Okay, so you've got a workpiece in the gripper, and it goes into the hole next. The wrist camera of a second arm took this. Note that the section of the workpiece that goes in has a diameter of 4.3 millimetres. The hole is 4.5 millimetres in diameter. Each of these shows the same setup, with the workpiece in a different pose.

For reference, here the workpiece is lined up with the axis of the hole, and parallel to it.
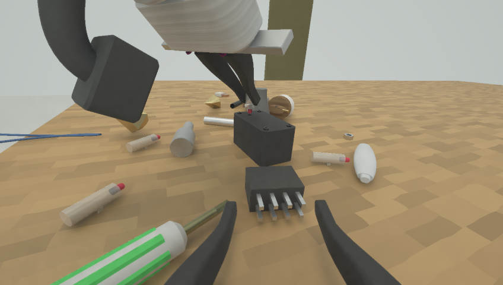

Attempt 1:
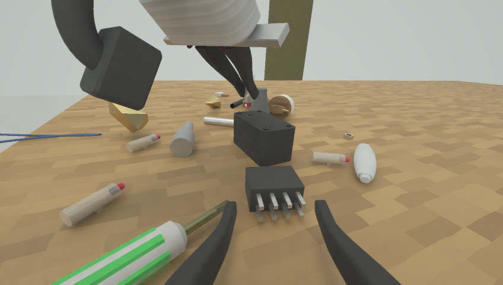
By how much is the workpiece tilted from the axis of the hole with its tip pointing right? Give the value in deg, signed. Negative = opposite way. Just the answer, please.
0.0
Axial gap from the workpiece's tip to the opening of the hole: 6 mm

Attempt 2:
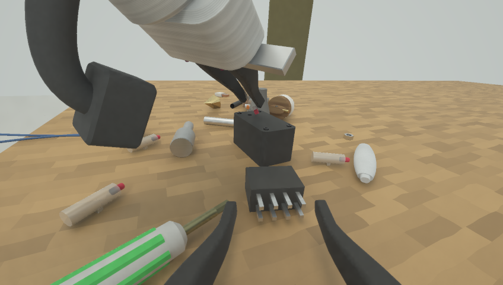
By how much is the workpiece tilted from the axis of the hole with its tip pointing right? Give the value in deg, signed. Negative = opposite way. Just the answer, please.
+23.2
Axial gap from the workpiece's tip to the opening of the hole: 3 mm

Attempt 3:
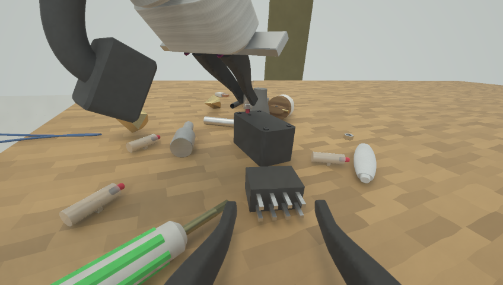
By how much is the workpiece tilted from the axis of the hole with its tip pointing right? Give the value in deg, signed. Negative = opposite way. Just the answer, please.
0.0
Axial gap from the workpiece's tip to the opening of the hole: 1 mm

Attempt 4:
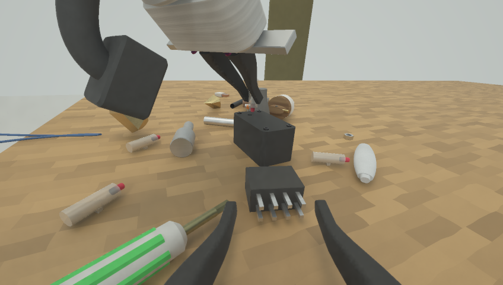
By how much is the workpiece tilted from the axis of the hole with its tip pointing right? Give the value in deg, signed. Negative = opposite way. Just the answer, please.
0.0
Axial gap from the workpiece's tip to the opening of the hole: 3 mm

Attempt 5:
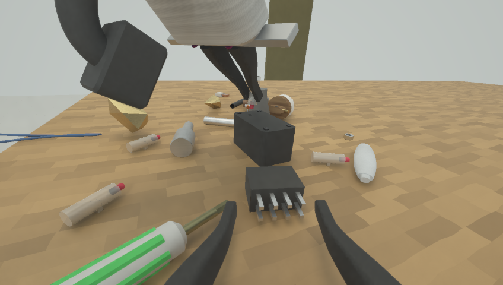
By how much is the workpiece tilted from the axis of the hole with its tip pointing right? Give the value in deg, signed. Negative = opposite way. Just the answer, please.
-6.0
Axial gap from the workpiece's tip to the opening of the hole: 6 mm
